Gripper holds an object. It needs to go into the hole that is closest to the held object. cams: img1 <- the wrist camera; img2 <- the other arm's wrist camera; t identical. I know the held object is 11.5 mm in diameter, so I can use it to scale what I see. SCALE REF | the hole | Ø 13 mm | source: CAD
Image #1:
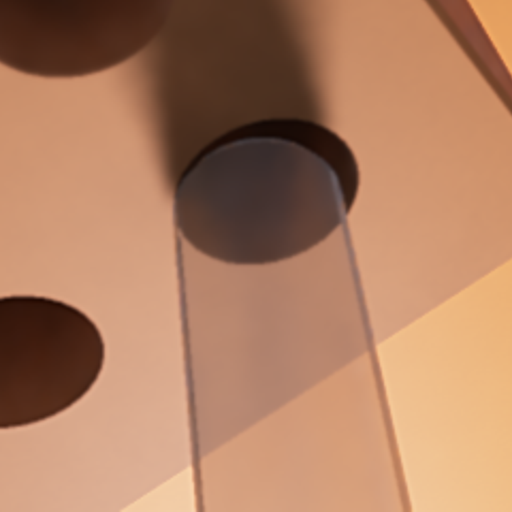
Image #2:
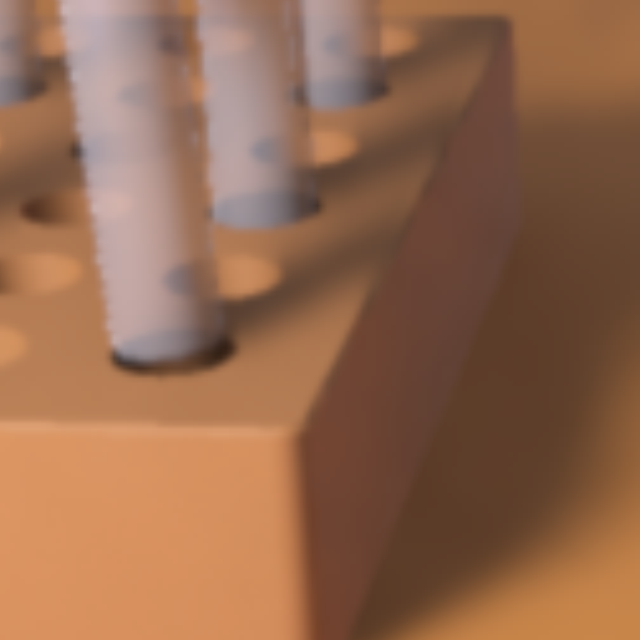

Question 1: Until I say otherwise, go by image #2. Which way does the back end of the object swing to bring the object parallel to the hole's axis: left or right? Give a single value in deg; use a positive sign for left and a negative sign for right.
-4

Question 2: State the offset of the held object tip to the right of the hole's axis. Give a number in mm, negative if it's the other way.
-0.3

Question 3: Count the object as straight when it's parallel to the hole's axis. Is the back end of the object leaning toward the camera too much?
No

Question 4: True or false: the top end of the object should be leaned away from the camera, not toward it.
False

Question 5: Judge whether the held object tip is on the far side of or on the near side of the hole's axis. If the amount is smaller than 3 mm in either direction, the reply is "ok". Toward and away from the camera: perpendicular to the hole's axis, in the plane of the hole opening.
ok

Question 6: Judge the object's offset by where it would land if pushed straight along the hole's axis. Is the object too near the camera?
No
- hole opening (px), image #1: (267, 193)
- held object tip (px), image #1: (256, 197)
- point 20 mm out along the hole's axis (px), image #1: (339, 416)
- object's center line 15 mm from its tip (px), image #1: (281, 363)
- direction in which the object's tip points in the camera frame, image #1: [-0.16, -0.55, 0.82]
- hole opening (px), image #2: (173, 353)
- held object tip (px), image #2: (169, 343)
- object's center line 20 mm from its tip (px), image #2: (141, 153)
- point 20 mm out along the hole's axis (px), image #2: (159, 165)
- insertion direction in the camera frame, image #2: [0.06, 0.94, 0.33]
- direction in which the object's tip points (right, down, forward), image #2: [0.13, 0.96, 0.26]
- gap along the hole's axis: 0.7 mm
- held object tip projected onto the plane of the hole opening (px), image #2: (170, 349)
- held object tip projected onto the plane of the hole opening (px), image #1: (254, 191)
